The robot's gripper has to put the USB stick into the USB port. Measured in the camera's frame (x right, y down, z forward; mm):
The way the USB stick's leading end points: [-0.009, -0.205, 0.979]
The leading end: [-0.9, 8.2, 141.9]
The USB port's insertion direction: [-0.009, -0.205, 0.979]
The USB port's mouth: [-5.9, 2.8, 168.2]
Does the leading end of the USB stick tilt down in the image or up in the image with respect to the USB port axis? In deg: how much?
0 deg

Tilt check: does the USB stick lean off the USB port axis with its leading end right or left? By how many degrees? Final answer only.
0 deg

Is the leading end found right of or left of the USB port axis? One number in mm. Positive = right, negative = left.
4.8

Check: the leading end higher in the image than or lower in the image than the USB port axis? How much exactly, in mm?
Higher, 0.1 mm
